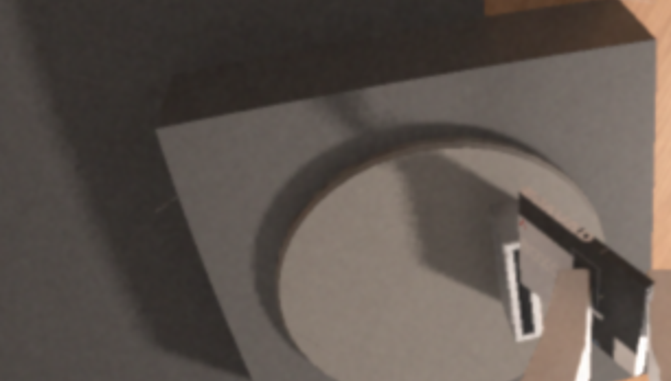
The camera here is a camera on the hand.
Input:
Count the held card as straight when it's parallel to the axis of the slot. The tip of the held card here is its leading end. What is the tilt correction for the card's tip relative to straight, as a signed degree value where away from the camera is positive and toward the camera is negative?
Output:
+11°

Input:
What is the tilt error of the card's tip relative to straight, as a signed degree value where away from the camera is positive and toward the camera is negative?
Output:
-11°

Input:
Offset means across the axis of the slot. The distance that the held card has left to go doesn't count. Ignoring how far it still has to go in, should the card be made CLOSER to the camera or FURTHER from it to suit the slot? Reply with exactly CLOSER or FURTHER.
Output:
FURTHER

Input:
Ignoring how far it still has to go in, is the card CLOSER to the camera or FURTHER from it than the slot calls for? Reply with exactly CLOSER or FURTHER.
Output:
CLOSER

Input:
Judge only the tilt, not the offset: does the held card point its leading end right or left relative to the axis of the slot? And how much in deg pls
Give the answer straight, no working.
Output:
left, 24°

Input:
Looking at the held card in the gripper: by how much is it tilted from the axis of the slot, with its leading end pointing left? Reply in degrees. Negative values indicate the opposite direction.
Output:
24

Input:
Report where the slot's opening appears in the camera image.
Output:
[524, 293]

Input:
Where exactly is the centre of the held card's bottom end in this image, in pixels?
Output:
[522, 235]

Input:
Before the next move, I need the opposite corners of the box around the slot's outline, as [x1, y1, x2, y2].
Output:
[512, 246, 535, 336]

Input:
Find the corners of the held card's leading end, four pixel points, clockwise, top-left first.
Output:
[517, 189], [526, 185], [528, 276], [519, 281]

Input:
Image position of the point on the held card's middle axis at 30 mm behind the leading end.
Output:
[636, 325]

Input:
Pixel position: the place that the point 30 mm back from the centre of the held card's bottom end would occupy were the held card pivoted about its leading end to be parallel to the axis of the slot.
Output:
[567, 345]

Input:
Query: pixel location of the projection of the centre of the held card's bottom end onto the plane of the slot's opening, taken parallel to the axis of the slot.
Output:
[517, 223]

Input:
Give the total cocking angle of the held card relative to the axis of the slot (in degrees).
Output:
26°
